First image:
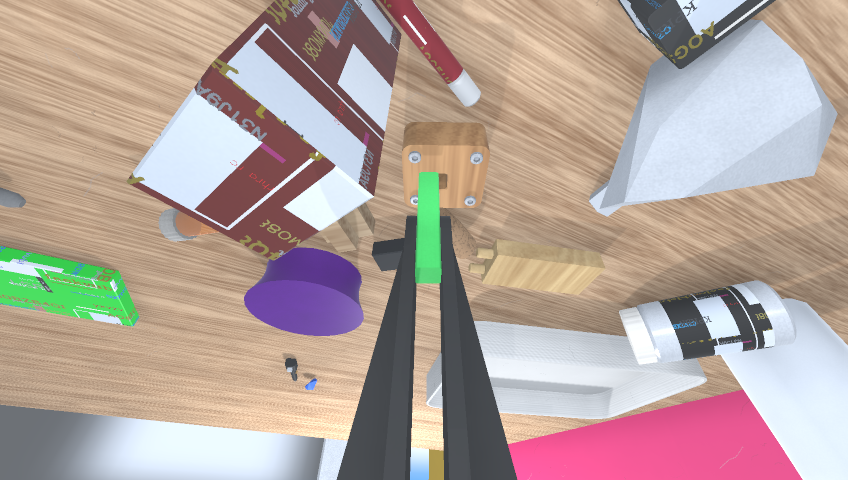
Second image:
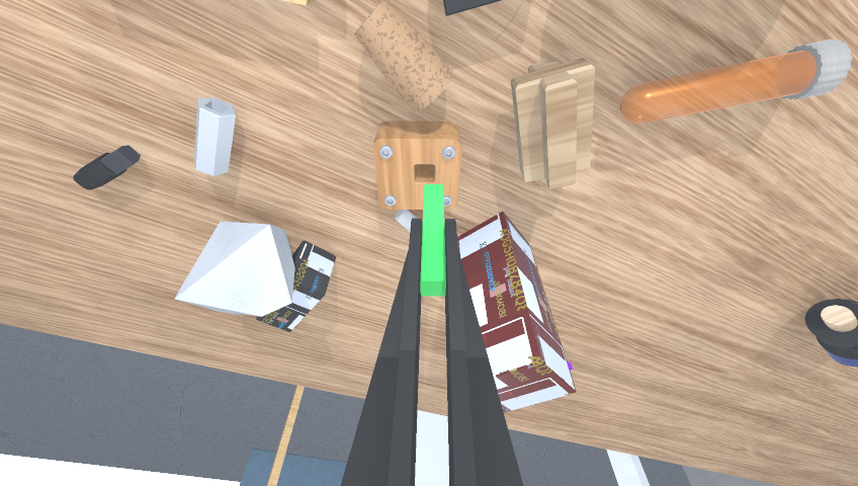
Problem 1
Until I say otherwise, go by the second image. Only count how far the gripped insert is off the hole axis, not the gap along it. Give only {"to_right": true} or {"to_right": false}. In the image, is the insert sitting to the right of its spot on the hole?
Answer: {"to_right": true}
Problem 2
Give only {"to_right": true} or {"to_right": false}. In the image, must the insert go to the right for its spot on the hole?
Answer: {"to_right": false}
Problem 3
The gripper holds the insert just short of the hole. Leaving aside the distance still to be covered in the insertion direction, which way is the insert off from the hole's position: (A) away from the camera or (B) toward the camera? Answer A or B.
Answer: A
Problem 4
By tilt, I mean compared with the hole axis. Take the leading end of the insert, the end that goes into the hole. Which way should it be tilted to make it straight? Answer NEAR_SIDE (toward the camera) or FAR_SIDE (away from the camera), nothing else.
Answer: FAR_SIDE
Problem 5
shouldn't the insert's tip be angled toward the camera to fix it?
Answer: no
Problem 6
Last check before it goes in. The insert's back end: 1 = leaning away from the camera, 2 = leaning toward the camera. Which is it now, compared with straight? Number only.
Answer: 1
